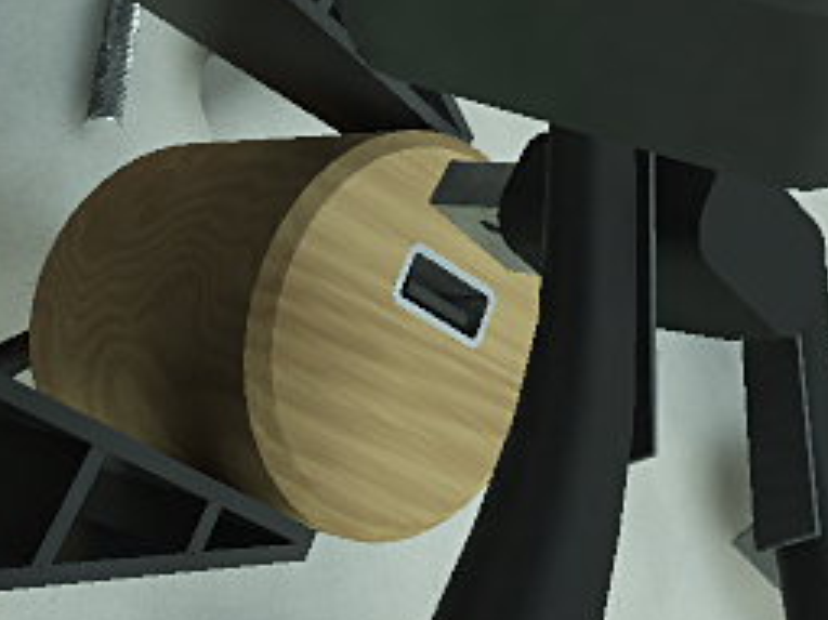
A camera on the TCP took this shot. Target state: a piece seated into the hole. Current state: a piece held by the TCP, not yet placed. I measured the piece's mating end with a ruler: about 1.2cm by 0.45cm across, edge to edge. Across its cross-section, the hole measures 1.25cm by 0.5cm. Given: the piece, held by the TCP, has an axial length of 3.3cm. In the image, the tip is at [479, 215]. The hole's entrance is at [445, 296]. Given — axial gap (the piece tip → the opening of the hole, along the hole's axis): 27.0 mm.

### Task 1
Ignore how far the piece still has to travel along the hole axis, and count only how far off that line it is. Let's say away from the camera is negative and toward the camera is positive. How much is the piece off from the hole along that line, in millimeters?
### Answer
+19.4 mm
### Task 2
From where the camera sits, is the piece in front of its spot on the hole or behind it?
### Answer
in front
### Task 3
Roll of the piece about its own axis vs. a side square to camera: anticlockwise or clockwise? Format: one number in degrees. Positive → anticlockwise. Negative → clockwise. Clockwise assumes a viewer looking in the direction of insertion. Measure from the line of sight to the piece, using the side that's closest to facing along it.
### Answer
-27
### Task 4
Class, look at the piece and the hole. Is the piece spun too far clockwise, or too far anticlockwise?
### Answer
clockwise
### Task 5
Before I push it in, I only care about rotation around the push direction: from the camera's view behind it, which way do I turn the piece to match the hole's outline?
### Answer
Counterclockwise
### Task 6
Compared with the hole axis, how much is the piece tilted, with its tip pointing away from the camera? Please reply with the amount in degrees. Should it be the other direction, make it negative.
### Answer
1
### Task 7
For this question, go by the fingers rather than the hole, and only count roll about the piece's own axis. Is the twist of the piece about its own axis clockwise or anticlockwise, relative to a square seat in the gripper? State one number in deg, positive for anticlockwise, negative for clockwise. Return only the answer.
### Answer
-8
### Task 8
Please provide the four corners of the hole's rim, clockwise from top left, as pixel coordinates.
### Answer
[416, 250], [490, 297], [474, 341], [398, 294]
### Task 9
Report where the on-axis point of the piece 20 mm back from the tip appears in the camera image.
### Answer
[636, 231]
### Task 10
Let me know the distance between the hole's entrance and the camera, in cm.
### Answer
16.1 cm
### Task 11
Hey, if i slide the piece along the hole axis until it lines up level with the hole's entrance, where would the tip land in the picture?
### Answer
[310, 214]
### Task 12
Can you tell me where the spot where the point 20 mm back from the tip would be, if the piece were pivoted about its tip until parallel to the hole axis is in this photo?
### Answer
[639, 217]
